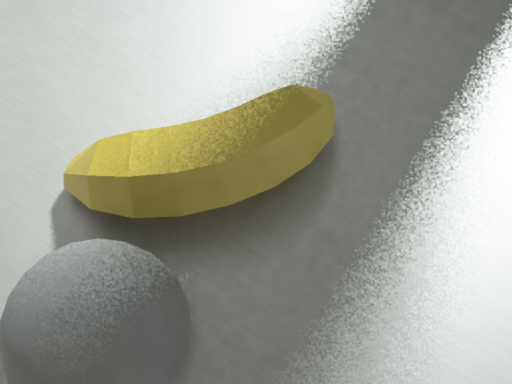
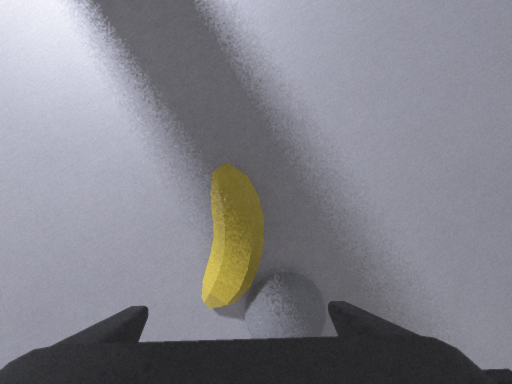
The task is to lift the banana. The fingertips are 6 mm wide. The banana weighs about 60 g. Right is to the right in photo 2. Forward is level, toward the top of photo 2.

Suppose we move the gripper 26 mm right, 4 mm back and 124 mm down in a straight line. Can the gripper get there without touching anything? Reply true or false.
false
